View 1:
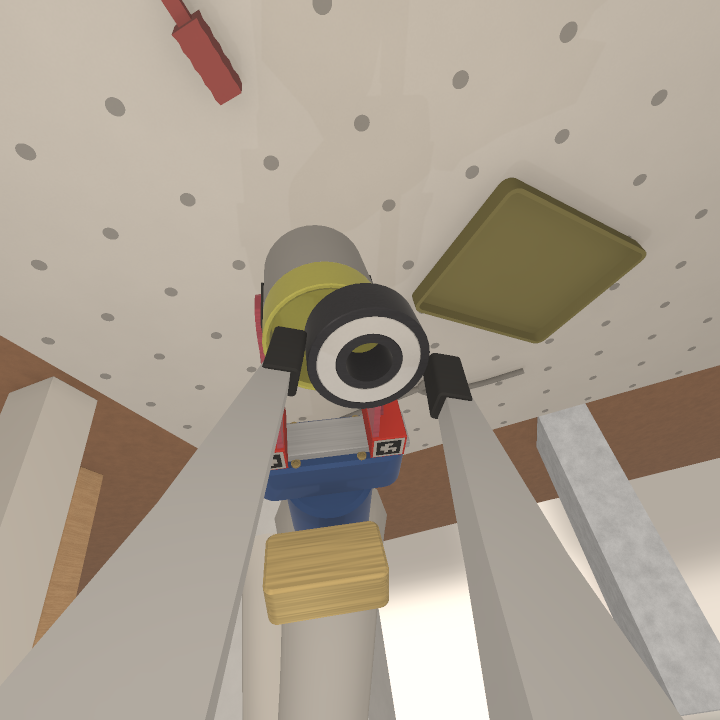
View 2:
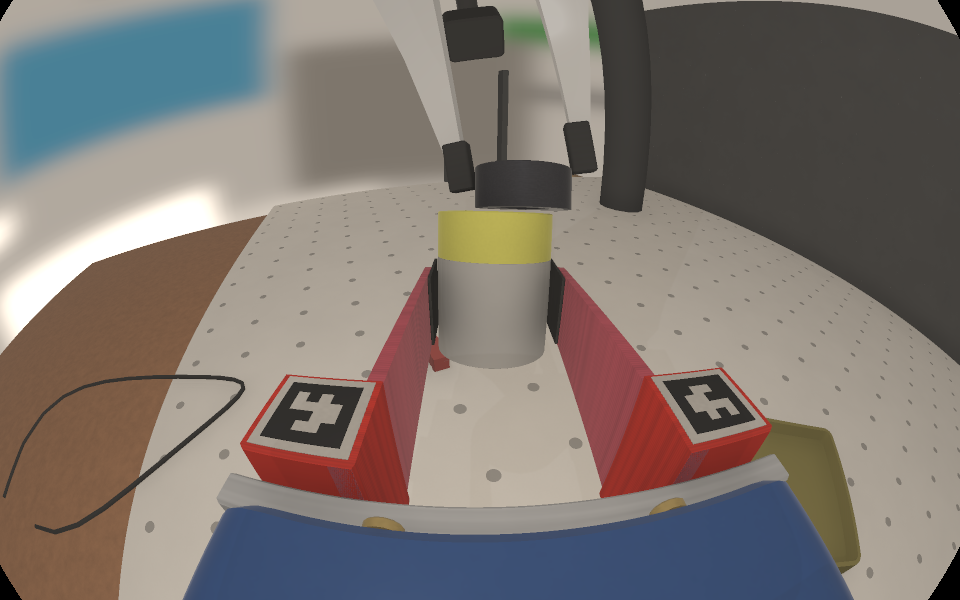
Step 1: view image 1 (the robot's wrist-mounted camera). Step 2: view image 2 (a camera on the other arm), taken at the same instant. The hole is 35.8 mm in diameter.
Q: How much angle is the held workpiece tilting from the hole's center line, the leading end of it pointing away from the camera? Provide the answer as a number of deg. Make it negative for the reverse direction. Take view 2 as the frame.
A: -1
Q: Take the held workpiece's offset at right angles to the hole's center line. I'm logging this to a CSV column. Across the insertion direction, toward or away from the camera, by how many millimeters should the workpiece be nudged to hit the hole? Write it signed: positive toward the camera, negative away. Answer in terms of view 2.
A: 3.7
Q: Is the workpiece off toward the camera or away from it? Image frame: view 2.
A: away
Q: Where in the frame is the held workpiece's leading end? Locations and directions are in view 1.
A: (360, 334)
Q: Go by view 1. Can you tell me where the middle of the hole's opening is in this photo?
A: (328, 342)
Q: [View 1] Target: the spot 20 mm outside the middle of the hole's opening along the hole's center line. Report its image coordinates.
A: (336, 383)
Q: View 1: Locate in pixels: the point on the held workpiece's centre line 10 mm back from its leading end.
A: (366, 353)
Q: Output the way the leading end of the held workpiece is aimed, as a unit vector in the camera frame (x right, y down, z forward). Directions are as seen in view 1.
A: [-0.15, -0.57, 0.81]
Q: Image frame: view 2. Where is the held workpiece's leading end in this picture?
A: (523, 208)
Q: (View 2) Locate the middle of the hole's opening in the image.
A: (495, 211)
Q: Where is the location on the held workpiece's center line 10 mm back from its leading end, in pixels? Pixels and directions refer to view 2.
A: (523, 180)
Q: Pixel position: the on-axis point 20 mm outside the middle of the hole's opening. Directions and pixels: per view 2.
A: (496, 155)
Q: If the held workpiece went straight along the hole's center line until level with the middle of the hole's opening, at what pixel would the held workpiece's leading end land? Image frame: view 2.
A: (523, 212)
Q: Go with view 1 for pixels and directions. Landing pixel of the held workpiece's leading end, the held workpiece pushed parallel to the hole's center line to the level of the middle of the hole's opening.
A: (360, 331)
